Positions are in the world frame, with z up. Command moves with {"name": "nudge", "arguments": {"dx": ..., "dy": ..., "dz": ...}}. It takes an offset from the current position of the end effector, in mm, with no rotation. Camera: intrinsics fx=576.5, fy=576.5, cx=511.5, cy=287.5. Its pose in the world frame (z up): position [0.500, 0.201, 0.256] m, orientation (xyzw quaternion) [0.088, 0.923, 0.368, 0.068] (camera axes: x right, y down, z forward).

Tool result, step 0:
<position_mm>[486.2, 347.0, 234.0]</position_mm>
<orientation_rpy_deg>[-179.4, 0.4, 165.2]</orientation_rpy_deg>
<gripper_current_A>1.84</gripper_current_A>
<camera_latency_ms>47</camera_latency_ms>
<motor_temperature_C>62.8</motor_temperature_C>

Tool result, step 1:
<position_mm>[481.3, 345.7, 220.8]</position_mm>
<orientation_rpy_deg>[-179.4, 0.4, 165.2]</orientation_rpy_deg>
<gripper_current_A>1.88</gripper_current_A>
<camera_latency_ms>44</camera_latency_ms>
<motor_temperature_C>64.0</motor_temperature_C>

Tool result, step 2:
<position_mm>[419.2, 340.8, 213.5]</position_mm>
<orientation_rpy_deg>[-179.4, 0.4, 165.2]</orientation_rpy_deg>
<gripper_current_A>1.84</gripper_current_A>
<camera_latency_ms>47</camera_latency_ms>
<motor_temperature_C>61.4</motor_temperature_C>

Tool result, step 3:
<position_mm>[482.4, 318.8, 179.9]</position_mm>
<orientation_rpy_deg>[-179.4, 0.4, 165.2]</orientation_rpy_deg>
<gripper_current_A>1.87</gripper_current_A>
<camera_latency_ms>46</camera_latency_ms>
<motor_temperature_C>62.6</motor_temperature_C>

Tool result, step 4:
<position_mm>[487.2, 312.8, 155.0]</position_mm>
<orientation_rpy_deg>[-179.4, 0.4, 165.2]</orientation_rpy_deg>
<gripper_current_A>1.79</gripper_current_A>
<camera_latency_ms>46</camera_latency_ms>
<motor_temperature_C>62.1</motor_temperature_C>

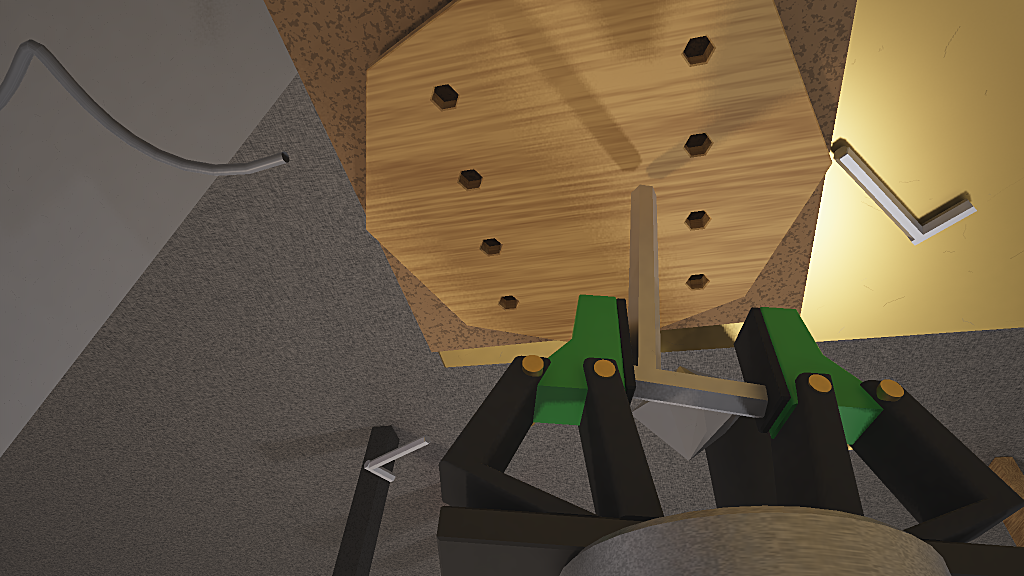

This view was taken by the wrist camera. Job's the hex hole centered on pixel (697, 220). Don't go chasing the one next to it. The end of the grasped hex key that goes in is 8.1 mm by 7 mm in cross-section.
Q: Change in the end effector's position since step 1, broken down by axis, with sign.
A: [5.9, -32.9, -65.8]
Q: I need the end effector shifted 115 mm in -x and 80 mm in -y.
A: {"name": "nudge", "arguments": {"dx": -115.0, "dy": -80.0, "dz": 0.0}}
